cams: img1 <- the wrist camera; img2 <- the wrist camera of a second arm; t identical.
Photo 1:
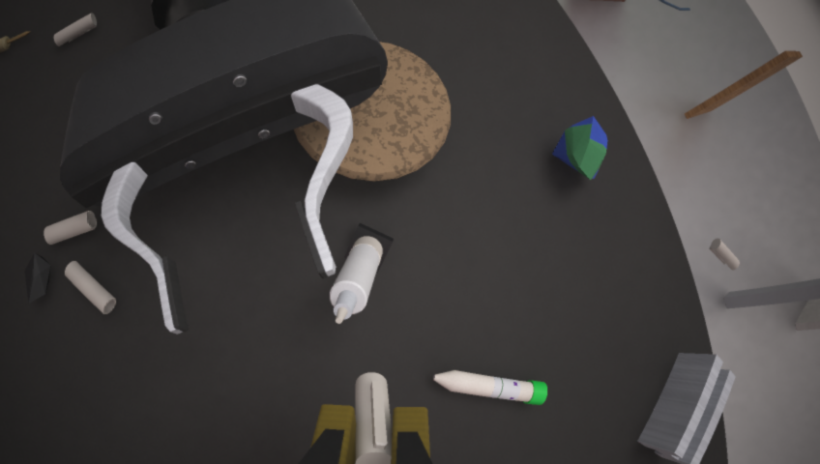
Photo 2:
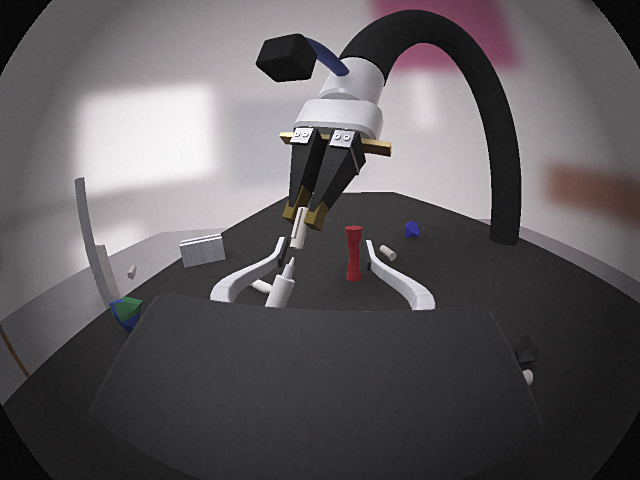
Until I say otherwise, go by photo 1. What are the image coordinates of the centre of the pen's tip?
(338, 320)
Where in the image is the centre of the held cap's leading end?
(371, 383)
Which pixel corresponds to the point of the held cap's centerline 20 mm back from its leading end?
(373, 427)
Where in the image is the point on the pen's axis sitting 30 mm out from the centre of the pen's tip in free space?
(315, 379)
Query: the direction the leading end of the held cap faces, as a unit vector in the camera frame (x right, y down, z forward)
[-0.11, -0.32, 0.94]
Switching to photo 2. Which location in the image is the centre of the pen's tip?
(293, 257)
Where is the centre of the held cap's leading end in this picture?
(296, 248)
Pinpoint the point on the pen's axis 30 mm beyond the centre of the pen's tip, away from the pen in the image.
(309, 218)
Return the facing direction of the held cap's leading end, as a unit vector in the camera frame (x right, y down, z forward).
[-0.22, 0.96, -0.18]
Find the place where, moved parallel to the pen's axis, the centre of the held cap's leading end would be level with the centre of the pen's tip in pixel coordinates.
(292, 256)
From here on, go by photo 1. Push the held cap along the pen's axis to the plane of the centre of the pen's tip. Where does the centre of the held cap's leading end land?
(374, 370)
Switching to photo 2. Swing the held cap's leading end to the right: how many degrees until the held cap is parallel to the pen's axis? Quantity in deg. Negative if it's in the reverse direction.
-8
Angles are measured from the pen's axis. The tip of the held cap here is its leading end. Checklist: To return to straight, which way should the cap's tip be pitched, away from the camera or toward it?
The tip should be pitched 4° away from the camera.
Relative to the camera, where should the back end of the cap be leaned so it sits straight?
Toward the camera
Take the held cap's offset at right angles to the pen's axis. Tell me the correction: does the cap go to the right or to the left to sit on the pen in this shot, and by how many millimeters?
To the right, 1.0 millimeters
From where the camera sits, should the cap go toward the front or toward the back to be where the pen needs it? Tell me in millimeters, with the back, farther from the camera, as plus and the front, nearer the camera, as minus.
-22.5 mm
